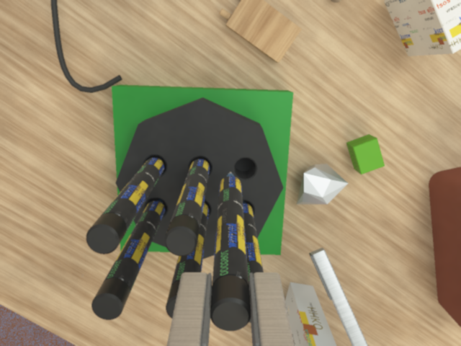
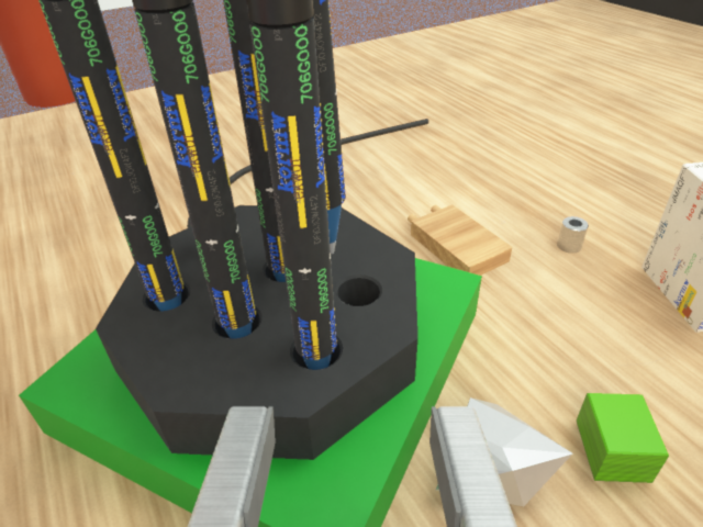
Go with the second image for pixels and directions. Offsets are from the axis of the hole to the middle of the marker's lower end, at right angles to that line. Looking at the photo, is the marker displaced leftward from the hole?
Yes
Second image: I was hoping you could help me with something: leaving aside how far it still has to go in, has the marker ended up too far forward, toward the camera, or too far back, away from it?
back
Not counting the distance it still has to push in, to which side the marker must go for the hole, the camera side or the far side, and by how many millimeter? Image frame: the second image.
To the camera side, 5.9 mm.
